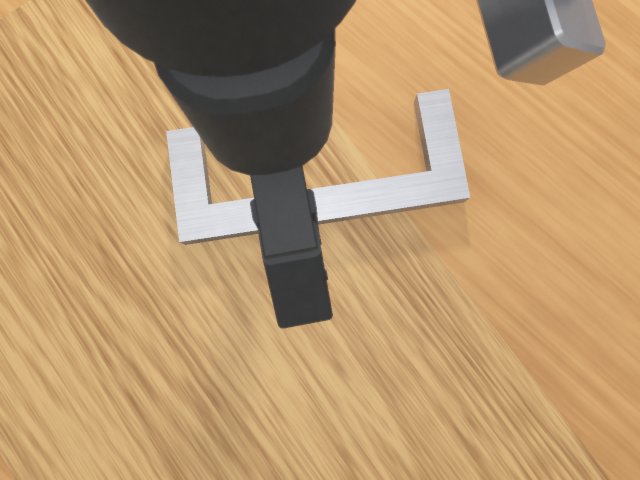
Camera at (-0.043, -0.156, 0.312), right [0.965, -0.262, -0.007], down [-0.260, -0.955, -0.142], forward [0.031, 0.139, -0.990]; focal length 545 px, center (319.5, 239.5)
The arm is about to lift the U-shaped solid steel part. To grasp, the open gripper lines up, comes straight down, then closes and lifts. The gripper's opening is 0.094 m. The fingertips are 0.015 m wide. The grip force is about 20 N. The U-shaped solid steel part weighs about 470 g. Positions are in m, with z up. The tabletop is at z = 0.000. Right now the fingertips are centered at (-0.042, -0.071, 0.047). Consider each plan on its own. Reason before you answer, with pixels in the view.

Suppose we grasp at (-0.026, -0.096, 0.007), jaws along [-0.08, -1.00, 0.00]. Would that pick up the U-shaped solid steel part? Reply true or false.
Open fingertips: (309, 130) and (340, 289)
Their height above the table: 0.007 m
Way in: clear.
The fingers overlap it by 0.005 m from their tips.
Width at the pads: 0.018 m
Once gripped, the pads press on it head-on.
Weight: about 470 g
Center of mass: (319, 186), 0.012 m horizontally from the middle of where it's gripped
The pads can hold that.
Answer: true

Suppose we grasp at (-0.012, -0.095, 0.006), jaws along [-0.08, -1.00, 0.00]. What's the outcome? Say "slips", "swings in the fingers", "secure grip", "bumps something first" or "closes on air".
Open fingertips: (331, 124) and (362, 281)
Their height above the table: 0.006 m
Way in: clear.
The fingers overlap it by 0.007 m from their tips.
Width at the pads: 0.018 m
Once gripped, the pads press on it head-on.
Weight: about 470 g
Center of mass: (319, 186), 0.018 m horizontally from the middle of where it's gripped
The pads can hold that.
Answer: secure grip

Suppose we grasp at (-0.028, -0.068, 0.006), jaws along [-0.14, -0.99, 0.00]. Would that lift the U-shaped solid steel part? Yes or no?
Open fingertips: (299, 86) and (318, 242)
Their height above the table: 0.006 m
Way in: clear.
The fingers overlap it by 0.006 m from their tips.
Width at the pads: 0.018 m
Once gripped, the pads press on it head-on.
Weight: about 470 g
Center of mass: (319, 186), 0.012 m horizontally from the middle of where it's gripped
The pads can hold that.
Answer: Yes

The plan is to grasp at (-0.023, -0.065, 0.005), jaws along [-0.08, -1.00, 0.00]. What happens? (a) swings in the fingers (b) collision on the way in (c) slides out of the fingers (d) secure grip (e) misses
Open fingertips: (300, 82) and (330, 236)
Their height above the table: 0.005 m
Way in: clear.
The fingers overlap it by 0.008 m from their tips.
Width at the pads: 0.018 m
Once gripped, the pads press on it head-on.
Weight: about 470 g
Center of mass: (319, 186), 0.012 m horizontally from the middle of where it's gripped
The pads can hold that.
Answer: d

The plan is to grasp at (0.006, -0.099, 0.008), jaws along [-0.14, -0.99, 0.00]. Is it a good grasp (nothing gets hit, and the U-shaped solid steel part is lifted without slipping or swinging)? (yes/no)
Open fingertips: (368, 120) and (391, 280)
Their height above the table: 0.008 m
Way in: clear.
The fingers overlap it by 0.004 m from their tips.
Width at the pads: 0.018 m
Once gripped, the pads press on it head-on.
Weight: about 470 g
Center of mass: (319, 186), 0.035 m horizontally from the middle of where it's gripped
The pads can hold that.
Answer: yes

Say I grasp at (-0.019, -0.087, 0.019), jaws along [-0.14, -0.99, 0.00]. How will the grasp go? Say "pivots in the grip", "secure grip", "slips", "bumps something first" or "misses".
Open fingertips: (322, 104) and (344, 269)
Their height above the table: 0.019 m
Way in: clear.
Between the pads: nothing. They close 0.007 m short of it.
Answer: misses

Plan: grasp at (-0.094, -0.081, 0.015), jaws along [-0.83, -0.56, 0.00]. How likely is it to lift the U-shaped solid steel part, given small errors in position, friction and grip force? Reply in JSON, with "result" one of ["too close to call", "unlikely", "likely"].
Open fingertips: (141, 276) and (255, 149)
Their height above the table: 0.015 m
Way in: clear.
Between the pads: nothing. They close 0.003 m short of it.
Answer: {"result": "unlikely"}
